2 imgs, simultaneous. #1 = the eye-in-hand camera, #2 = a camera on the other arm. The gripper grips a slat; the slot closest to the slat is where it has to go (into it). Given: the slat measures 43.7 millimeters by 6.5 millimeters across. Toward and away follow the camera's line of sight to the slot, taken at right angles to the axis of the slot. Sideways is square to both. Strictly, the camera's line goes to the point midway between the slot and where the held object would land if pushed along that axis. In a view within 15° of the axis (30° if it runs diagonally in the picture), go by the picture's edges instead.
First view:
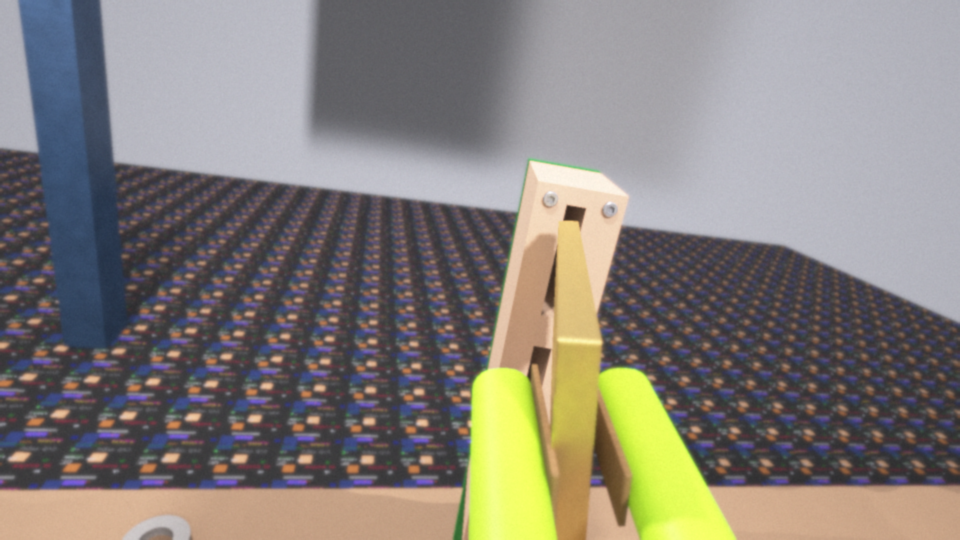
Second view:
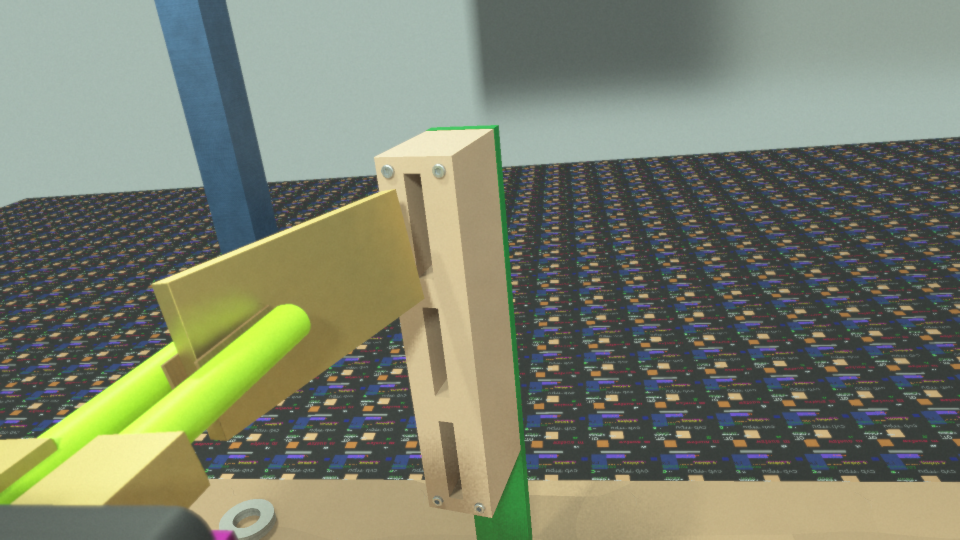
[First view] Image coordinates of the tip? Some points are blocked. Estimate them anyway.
x=564, y=283
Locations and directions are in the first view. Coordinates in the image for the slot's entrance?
x=562, y=264
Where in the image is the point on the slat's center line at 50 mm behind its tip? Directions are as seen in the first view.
x=566, y=341
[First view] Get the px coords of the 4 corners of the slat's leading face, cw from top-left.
x=558, y=220, x=578, y=221, x=570, y=341, x=552, y=340
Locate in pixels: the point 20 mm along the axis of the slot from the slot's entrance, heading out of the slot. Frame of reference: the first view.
x=569, y=283
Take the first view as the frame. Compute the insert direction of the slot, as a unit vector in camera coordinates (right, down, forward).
[0.03, -0.34, 0.94]
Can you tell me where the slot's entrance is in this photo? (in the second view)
x=419, y=227
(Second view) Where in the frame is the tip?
x=403, y=245
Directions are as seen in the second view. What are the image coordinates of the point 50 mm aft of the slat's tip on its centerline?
x=318, y=293
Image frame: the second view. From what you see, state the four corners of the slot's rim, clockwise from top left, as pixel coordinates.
x=403, y=173, x=420, y=173, x=434, y=279, x=418, y=278
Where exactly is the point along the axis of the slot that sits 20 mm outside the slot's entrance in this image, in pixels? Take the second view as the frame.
x=397, y=245
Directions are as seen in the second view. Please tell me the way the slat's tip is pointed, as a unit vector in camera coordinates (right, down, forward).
[0.44, -0.33, 0.83]
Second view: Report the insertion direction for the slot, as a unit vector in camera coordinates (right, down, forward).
[0.32, -0.39, 0.86]
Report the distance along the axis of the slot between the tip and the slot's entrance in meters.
0.0141 m
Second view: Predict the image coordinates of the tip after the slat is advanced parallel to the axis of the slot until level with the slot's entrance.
x=418, y=233
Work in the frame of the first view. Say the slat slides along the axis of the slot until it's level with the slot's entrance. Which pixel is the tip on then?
x=560, y=269
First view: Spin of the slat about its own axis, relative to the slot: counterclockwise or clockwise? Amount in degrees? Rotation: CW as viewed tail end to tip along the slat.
counterclockwise, 10°
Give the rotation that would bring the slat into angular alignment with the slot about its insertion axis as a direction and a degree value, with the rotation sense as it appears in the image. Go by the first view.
clockwise 10 deg
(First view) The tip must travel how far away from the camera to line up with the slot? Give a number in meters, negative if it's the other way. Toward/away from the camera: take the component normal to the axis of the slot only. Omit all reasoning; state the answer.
-0.0016
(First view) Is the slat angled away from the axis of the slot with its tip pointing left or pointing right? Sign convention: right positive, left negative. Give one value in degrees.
+5
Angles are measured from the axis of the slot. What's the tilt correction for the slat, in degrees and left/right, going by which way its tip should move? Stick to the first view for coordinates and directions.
5° left
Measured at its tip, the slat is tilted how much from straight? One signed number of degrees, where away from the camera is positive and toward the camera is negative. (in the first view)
+6°
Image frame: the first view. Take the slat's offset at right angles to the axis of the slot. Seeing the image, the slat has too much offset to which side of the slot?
The left
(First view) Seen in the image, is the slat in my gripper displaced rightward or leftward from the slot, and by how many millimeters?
Leftward, 1.5 mm
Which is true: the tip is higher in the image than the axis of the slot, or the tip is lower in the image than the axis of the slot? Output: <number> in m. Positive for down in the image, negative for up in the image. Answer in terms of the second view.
+0.0015
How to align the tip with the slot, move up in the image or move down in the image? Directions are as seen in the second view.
up
